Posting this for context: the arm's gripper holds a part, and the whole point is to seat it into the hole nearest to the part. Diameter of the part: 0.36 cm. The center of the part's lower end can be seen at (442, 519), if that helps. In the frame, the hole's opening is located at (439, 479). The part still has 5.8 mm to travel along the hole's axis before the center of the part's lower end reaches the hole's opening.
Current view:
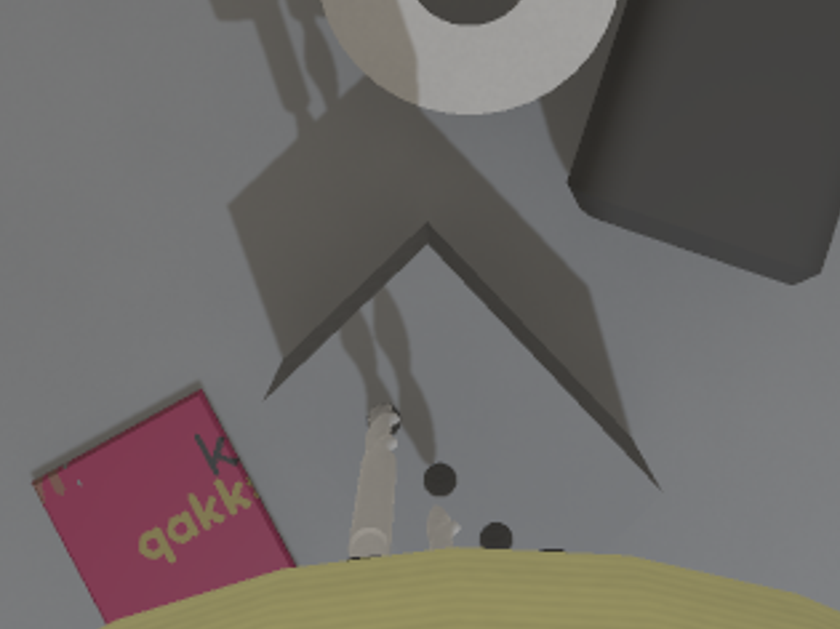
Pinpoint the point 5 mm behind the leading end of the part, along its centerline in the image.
(444, 534)
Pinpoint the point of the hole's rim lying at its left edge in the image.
(423, 480)
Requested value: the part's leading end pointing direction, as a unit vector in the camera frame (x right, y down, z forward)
[-0.04, 0.11, 0.99]
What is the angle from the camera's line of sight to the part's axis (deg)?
16
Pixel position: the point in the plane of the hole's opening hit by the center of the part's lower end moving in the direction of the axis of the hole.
(441, 501)
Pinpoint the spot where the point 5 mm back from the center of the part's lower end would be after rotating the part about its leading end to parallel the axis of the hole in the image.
(443, 537)
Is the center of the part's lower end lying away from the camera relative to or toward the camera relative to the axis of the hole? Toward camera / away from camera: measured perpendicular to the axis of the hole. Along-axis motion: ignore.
Away
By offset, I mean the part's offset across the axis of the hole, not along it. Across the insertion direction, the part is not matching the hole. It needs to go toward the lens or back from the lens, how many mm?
Toward the lens, 2.5 mm.
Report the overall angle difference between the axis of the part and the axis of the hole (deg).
4
